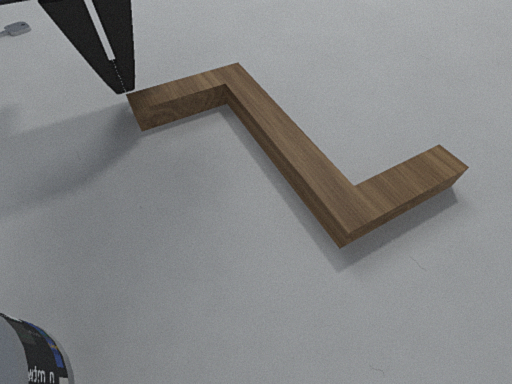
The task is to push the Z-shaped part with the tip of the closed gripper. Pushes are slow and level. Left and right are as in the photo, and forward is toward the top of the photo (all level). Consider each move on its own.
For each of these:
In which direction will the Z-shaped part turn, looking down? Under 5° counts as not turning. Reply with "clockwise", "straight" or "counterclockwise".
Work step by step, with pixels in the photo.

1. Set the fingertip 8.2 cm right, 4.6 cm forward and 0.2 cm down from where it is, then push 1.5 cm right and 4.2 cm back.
Center of mass: (279, 137)
Path: (235, 62) to (252, 92)
Looking along the push, its line passes 0.1 cm left of the center of mass.
That leaves almost no lever to turn it.
Answer: straight

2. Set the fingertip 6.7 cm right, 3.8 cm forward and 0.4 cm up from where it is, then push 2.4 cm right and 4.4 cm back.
Center of mass: (279, 137)
Path: (216, 59) to (244, 92)
The line of the push goes through the center of mass.
That leaves almost no lever to turn it.
Answer: straight

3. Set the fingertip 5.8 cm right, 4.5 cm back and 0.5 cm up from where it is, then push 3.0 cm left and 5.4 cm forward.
Center of mass: (279, 137)
Path: (192, 126) to (162, 78)
Looking along the push, its line passes 4.8 cm left of the center of mass.
Pushing on the left turns it clockwise.
Answer: clockwise
